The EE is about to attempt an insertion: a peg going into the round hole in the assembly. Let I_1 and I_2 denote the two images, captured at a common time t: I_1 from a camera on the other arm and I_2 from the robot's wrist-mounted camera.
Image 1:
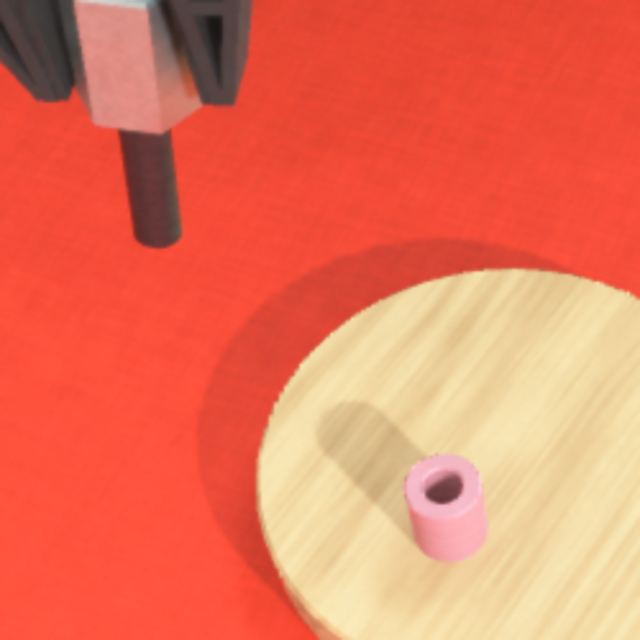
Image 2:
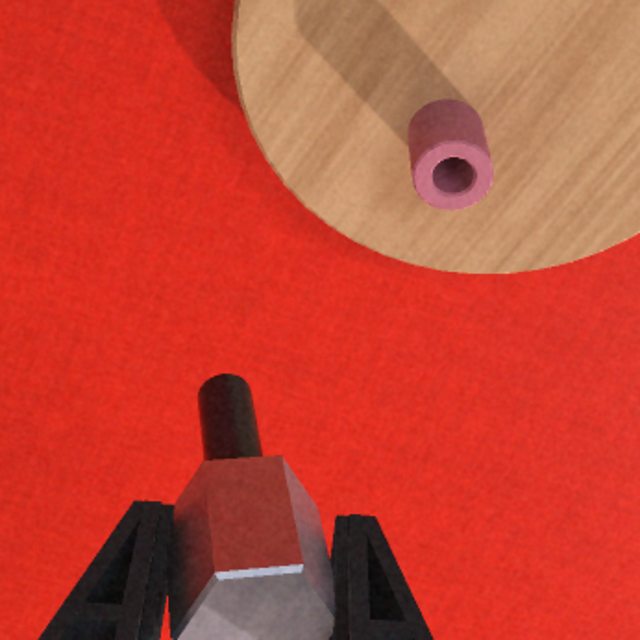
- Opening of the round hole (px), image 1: [442, 485]
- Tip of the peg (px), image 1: [158, 237]
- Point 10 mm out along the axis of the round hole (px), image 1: [436, 455]
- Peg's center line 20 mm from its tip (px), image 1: [143, 121]
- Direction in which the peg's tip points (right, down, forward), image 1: [-0.13, 0.58, 0.81]
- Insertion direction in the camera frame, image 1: [0.03, 0.48, 0.88]
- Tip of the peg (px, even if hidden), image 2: [224, 393]
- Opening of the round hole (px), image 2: [453, 176]
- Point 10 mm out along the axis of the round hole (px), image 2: [458, 206]
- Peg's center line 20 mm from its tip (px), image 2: [238, 490]
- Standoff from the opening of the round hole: 6.23 cm
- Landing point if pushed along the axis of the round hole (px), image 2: [250, 155]
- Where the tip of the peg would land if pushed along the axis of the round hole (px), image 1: [252, 470]

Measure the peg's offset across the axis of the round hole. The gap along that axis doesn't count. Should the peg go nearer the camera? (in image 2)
No

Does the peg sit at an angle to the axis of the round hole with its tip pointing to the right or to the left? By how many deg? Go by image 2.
9° left

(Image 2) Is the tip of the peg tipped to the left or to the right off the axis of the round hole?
Left

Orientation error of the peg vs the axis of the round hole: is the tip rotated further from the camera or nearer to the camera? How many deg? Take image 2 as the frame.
7° further

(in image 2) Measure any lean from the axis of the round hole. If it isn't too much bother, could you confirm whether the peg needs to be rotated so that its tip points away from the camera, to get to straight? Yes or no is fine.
No

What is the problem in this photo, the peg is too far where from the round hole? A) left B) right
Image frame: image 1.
A

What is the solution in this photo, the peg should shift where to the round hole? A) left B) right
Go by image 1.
B

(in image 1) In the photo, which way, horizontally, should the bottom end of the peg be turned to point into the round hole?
Right
